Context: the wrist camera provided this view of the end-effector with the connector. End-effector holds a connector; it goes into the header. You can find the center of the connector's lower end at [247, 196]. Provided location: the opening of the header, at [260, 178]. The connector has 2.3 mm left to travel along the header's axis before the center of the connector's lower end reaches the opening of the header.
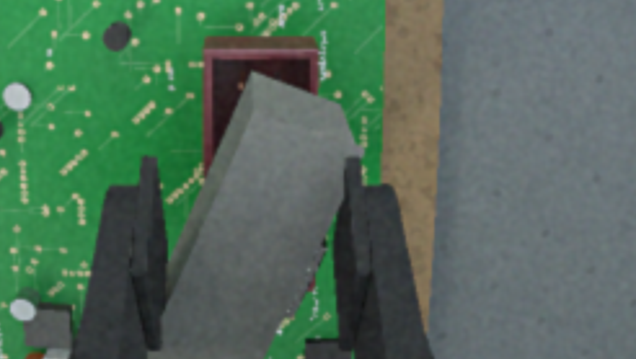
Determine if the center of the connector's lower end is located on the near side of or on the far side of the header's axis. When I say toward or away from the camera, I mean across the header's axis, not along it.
far side
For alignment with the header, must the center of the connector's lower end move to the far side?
no
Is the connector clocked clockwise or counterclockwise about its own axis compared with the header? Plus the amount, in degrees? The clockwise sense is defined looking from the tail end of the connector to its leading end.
22° clockwise
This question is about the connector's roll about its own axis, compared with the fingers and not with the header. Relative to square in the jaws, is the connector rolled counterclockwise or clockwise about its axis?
clockwise
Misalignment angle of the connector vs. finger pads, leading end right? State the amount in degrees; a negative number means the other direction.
0
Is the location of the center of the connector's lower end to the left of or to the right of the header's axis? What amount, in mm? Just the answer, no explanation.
2.1 mm left
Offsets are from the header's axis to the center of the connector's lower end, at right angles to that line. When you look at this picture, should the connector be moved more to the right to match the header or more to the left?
right
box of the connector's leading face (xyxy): [159, 70, 339, 309]
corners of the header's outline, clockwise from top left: [211, 58], [310, 58], [306, 285], [213, 286]
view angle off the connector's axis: 22°
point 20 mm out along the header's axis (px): [262, 228]
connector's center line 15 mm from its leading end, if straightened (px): [248, 235]
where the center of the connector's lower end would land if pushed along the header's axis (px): [247, 191]
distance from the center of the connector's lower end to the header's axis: 3.1 mm
